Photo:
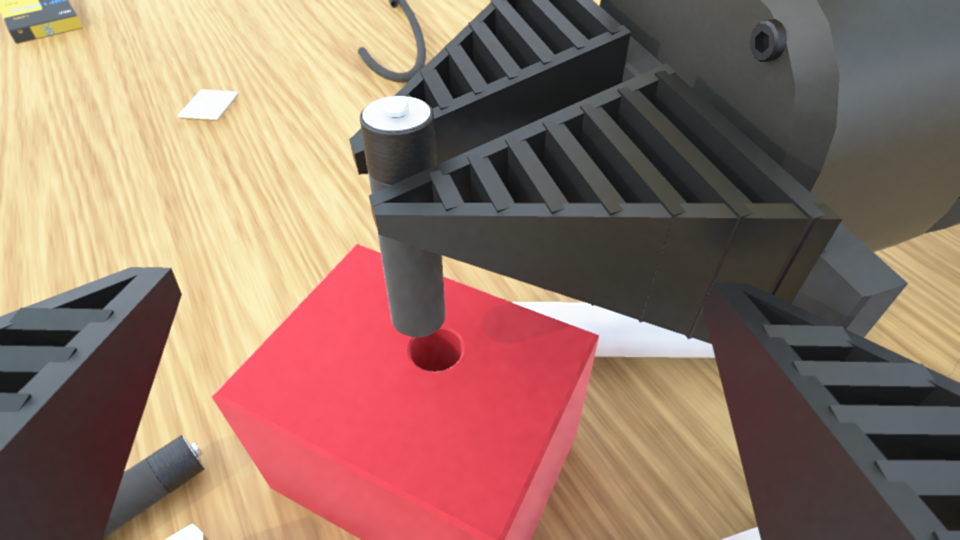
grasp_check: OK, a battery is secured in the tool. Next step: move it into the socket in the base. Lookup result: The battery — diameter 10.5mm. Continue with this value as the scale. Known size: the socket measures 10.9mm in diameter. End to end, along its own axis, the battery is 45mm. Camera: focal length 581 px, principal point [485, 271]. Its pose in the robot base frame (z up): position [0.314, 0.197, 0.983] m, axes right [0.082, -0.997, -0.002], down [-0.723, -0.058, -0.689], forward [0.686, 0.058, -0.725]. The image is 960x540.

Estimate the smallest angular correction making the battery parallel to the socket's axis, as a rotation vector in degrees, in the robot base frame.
[0, -2, 0]
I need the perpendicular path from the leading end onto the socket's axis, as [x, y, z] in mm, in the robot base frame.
[0.1, -2.7, 0.0]
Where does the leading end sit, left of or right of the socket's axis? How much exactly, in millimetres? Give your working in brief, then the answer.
Leading end at [418, 317], socket at [436, 348]
Gap along the axis ≈ 9.9 mm
Pushed straight in, it lands at [422, 347]
Its miss has a component of 13.1 px left
Scale that way ≈ 4.87 px/mm
Offset = 13.1 / 4.87 = 2.7 mm
Final answer: Left, 2.7 mm
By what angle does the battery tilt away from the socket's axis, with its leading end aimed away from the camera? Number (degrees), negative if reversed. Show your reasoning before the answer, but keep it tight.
Leading end at [418, 317]
30 mm back along its center line: [405, 192]
If it were straight, that would be at [402, 197]
The difference has a component of 4.4 px farther from the camera
At about 3.99 px/mm, that's 4.4 / 3.99 = 1.1 mm
Its top leans asin(1.1 / 30) = 2° that way, so its leading end points closer to the camera
Final answer: -2
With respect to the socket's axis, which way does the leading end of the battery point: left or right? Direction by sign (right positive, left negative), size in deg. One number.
-1
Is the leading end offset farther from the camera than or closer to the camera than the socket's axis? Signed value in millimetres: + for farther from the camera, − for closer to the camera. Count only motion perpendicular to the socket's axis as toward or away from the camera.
0.5
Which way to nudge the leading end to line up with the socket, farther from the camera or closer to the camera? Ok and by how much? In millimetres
Closer, 0.5 mm
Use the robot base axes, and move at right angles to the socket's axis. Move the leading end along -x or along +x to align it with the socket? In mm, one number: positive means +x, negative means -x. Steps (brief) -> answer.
Move right ≈ 2.7 mm, along [0.24, -0.97, 0.00]
Move farther from the camera ≈ -0.5 mm, along [0.97, 0.24, 0.00]
x: 2.7 × 0.24 + -0.5 × 0.97 = 0.2 mm
Final answer: 0.2
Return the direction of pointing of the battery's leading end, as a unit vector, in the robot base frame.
[-0.04, 0.01, -1.00]
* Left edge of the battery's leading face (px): [392, 320]
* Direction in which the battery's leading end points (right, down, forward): [-0.01, 0.72, 0.70]
